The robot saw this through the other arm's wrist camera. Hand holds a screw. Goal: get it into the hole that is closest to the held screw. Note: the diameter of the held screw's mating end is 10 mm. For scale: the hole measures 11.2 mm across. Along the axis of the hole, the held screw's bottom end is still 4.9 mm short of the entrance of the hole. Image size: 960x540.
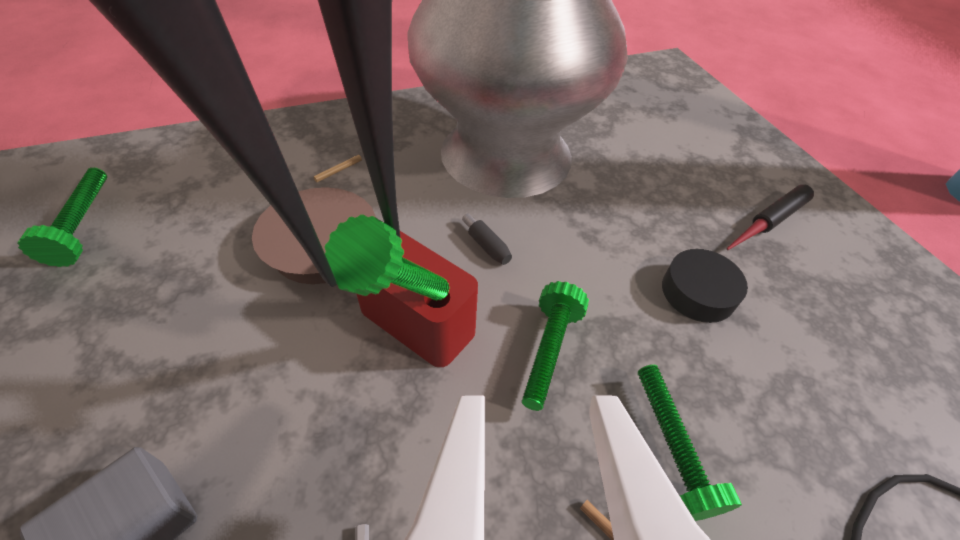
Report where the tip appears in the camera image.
(439, 288)
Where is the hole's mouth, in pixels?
(437, 297)
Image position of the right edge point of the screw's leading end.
(449, 287)
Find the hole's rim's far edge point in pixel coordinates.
(436, 287)
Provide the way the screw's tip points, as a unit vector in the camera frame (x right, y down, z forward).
[0.31, 0.20, 0.93]
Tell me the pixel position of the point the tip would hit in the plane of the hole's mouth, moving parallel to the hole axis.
(439, 295)
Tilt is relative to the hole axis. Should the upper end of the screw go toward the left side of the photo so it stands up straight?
No
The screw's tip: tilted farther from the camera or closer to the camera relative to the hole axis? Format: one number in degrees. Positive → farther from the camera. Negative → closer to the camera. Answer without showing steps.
25
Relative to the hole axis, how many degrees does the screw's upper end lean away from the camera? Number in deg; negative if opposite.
-25
